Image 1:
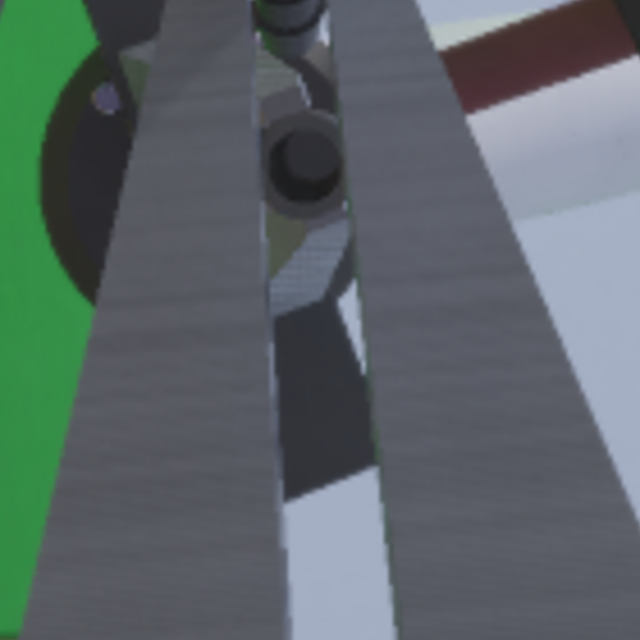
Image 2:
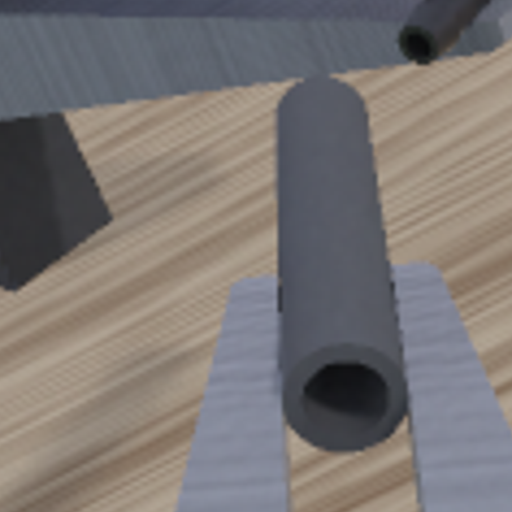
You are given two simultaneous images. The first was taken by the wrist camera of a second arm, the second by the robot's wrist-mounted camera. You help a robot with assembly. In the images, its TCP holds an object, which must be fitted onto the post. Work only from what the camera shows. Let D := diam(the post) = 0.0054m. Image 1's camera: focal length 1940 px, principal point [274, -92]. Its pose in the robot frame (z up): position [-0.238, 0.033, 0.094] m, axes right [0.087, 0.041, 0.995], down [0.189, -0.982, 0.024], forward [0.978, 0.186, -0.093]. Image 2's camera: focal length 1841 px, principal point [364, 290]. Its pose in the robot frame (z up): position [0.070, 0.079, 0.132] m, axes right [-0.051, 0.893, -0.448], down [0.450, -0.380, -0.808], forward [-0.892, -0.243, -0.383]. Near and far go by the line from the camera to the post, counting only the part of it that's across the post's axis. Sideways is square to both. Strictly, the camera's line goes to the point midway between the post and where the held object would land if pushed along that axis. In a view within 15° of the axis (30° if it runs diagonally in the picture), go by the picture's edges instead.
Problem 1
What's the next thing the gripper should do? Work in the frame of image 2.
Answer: Tilt the object's back end 16.0° to the left and 26.8° away from the viewer, pivoting on its leading end. Shift the object 2.3 mm to the right and 3.0 mm toward the viewer. Then push it straight on.
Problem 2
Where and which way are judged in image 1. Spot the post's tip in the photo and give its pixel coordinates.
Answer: [290, 34]
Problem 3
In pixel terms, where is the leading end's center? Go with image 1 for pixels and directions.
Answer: [304, 166]
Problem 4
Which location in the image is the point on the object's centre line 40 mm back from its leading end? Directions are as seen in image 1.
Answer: [312, 153]
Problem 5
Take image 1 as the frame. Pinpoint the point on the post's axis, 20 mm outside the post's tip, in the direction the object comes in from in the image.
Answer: [302, 166]
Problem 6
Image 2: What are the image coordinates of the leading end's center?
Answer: [321, 119]
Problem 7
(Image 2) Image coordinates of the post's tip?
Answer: [418, 45]
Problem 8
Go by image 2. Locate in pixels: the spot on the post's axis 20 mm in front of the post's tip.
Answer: [323, 156]
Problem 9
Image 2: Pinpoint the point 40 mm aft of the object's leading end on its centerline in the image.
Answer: [339, 329]
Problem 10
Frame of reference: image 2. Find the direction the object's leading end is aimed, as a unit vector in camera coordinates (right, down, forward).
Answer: [-0.05, -0.46, 0.89]
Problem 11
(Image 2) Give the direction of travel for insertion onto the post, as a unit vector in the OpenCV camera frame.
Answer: [0.43, -0.57, 0.70]
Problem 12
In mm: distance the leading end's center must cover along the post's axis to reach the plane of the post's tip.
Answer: 13.3 mm
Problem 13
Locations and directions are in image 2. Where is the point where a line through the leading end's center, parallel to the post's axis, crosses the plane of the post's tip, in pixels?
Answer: [383, 47]
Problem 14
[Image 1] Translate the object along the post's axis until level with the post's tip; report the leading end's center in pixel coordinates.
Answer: [296, 77]
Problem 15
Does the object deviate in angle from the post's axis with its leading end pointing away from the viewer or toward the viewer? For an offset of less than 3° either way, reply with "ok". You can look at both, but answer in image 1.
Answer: Toward
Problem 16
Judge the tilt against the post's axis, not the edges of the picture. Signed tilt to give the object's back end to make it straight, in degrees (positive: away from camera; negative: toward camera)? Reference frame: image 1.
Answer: -30.9°
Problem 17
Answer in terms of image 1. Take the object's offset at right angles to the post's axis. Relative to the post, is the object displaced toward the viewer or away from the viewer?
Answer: Toward the viewer
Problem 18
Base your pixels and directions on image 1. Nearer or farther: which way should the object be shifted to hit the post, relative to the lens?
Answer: Farther
